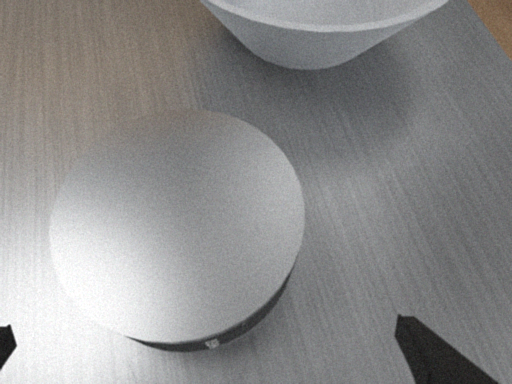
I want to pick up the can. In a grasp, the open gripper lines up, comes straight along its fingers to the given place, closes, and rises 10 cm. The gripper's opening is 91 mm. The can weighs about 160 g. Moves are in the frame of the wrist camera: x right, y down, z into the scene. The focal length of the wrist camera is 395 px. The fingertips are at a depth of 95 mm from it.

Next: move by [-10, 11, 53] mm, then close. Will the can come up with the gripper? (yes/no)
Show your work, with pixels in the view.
Open fingertips: [74, 314] and [318, 308]
Their height above the table: 5 mm
Way in: clear.
The fingers overlap it by 21 mm from their tips.
They meet a corner or a slope.
That's too steep for friction to hold.
Answer: no
